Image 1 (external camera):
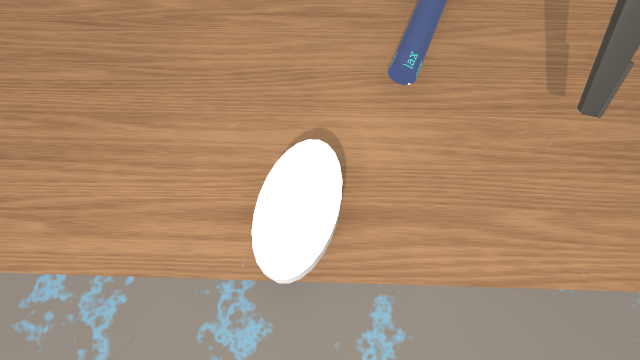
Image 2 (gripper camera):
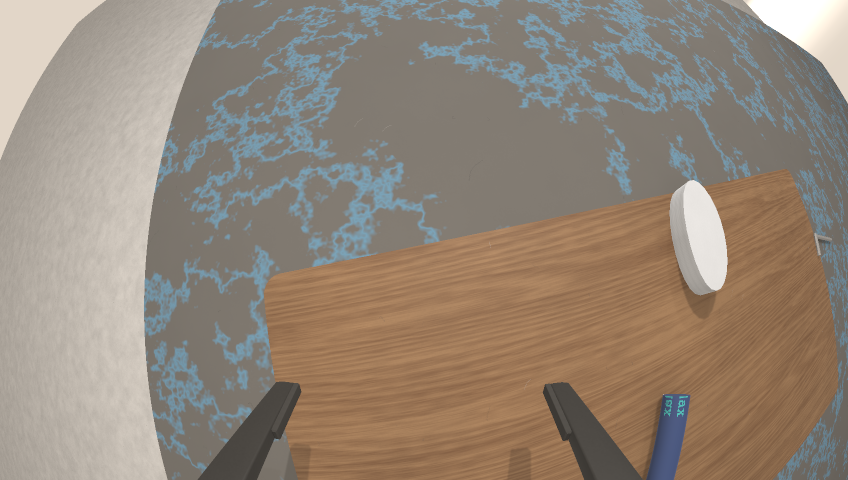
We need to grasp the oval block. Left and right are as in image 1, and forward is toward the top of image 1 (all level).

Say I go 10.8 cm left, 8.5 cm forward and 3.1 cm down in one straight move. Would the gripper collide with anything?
Yes.
